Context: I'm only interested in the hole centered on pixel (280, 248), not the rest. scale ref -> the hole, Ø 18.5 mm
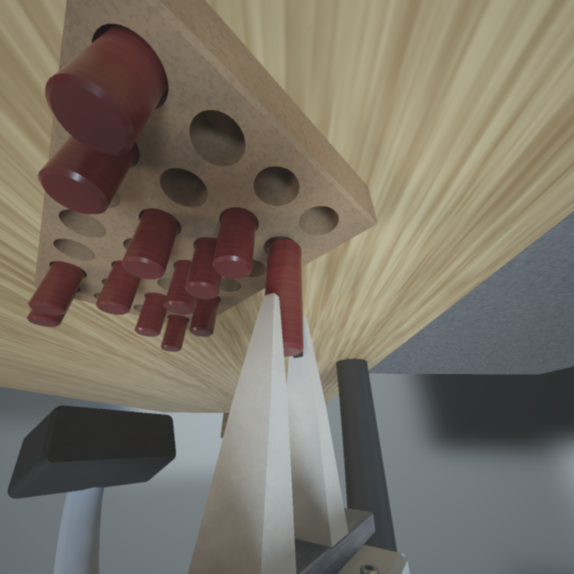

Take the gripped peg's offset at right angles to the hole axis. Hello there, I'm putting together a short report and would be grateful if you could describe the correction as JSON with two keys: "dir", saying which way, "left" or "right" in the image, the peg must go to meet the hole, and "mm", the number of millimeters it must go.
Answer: {"dir": "left", "mm": 2.1}
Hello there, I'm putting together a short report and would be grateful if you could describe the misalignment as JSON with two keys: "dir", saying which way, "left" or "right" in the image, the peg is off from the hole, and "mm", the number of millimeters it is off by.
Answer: {"dir": "right", "mm": 2.1}
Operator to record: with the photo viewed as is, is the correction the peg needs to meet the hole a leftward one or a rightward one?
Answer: Leftward
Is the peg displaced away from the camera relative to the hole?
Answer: No
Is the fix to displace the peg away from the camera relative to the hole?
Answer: Yes
